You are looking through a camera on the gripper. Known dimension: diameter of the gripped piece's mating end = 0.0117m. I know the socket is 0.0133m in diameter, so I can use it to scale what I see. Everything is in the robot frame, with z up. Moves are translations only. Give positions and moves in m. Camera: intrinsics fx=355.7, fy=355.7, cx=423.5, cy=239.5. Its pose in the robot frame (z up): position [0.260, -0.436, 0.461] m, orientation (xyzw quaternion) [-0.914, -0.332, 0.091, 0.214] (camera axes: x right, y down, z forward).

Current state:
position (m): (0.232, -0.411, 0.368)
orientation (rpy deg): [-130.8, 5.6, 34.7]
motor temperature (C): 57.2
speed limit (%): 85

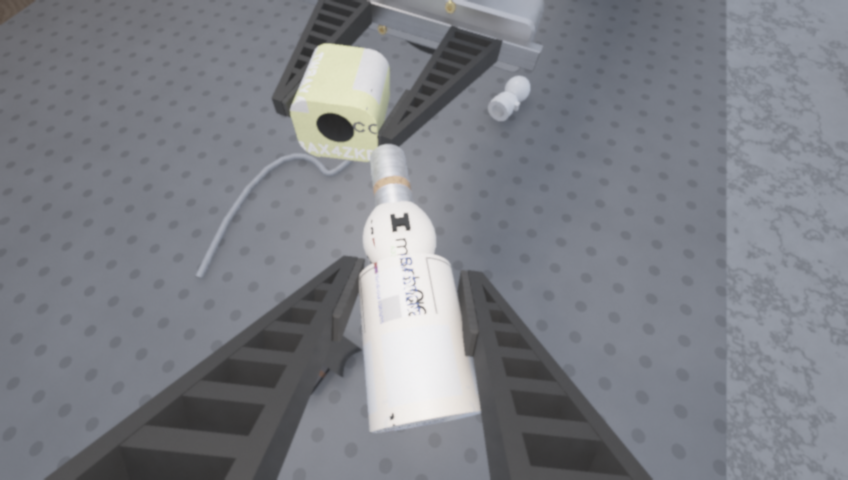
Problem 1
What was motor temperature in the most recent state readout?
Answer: 57.2 C
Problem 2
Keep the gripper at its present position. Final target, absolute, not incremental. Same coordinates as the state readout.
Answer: (0.232, -0.411, 0.368)
